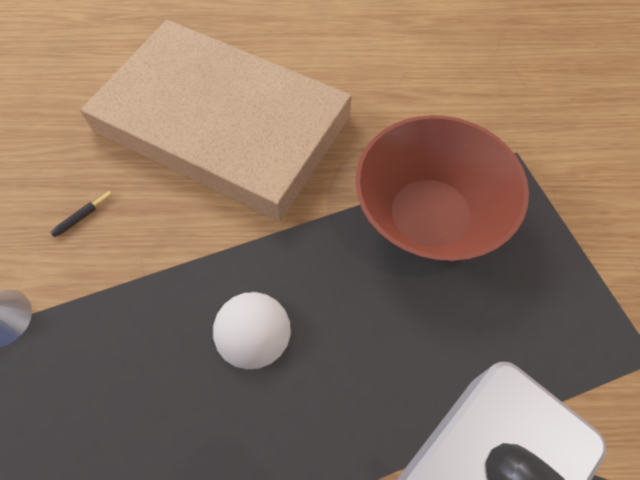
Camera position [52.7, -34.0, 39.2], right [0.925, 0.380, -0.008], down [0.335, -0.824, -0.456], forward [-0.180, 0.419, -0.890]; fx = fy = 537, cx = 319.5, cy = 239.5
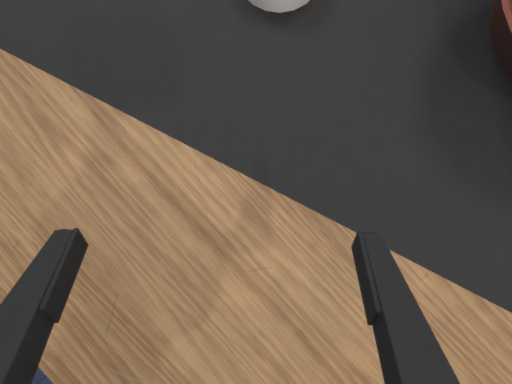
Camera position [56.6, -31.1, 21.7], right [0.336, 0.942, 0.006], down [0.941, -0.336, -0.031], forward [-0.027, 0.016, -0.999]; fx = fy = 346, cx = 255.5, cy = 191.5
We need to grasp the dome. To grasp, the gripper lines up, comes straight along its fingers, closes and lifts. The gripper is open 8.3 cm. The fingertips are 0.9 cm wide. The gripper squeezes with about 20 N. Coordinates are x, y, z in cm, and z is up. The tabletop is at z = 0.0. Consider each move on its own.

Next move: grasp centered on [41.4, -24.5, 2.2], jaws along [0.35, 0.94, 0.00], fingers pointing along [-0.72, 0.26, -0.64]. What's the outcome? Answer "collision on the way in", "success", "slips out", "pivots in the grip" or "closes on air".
slips out

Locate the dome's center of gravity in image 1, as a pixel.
[250, 326]

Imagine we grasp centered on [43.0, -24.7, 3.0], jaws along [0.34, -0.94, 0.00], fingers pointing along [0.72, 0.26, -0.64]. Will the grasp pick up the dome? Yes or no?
No

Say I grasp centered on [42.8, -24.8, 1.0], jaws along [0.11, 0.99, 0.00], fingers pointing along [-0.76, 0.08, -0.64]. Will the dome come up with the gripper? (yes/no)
yes
